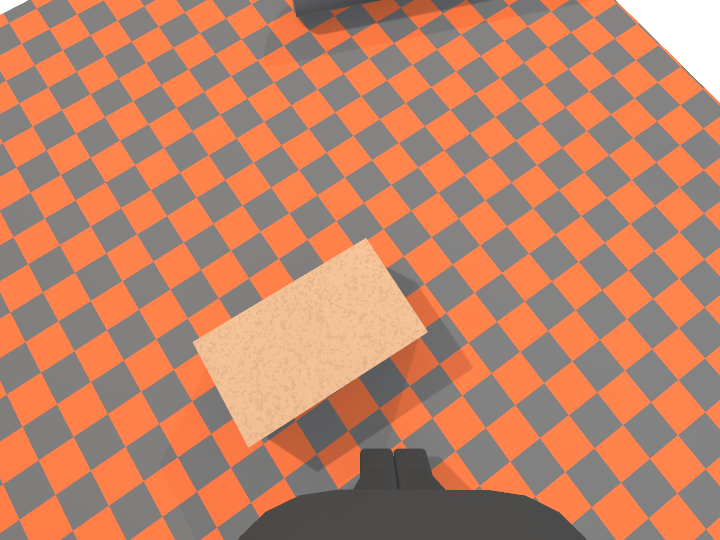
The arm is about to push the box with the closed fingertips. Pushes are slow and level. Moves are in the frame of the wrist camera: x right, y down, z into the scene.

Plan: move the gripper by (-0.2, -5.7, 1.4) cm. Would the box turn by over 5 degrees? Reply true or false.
true

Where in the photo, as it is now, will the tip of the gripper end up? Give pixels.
(382, 291)

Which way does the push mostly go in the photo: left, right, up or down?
up

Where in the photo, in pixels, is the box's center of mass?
(314, 339)

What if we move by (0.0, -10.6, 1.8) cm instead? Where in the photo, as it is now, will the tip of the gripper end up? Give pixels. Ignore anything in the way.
(389, 156)
